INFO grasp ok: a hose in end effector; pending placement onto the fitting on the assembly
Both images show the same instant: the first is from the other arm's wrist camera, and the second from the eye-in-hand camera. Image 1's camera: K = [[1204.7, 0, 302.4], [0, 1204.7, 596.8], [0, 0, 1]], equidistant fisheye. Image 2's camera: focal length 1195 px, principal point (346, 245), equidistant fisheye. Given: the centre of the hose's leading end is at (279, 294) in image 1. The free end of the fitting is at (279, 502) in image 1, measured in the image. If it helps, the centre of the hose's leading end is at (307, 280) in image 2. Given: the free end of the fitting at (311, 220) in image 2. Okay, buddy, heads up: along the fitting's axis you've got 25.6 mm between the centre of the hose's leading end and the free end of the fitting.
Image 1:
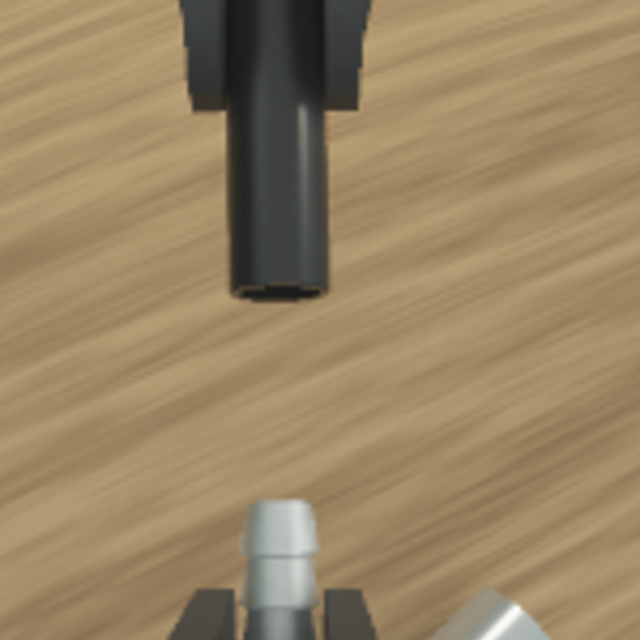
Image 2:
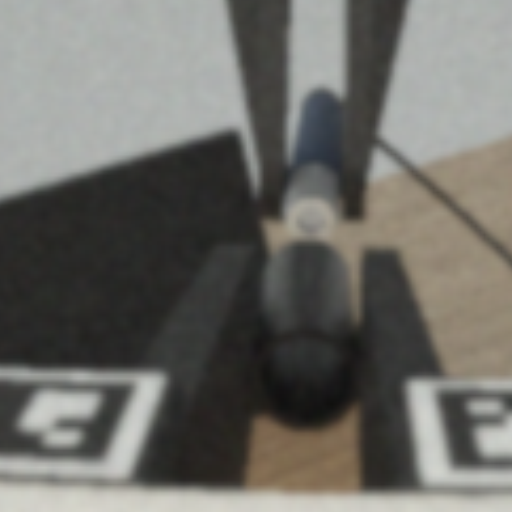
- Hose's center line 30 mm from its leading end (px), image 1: (275, 66)
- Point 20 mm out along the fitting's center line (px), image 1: (279, 335)
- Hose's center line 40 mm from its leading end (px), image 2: (306, 379)
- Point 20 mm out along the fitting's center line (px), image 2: (308, 251)
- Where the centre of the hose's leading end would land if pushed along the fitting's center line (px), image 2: (311, 236)
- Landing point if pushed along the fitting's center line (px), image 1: (279, 503)
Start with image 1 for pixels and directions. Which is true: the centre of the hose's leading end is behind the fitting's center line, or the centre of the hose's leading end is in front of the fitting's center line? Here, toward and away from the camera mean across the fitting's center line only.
Behind
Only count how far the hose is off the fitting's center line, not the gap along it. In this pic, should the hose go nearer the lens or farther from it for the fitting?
Nearer
